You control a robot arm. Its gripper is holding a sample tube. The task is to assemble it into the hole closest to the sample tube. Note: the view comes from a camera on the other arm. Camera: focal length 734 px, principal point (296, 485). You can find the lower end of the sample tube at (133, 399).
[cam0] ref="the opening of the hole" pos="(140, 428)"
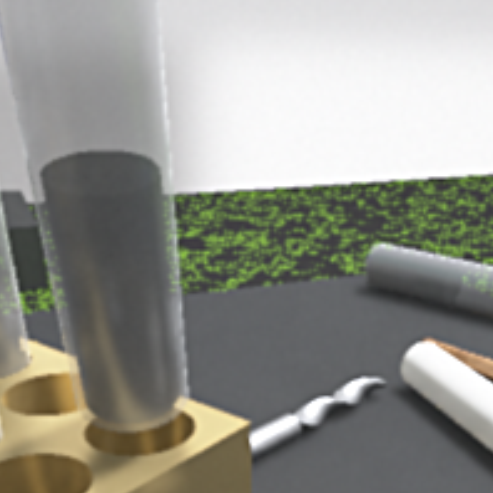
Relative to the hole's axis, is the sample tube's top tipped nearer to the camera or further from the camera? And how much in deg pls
nearer, 11.6°

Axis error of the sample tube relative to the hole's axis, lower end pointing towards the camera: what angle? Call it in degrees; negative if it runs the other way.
-11.6

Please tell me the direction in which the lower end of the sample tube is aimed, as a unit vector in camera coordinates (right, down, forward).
[-0.04, 0.72, 0.69]

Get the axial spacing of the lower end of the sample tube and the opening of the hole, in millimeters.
8 mm

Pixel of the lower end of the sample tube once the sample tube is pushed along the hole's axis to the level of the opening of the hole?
(136, 426)
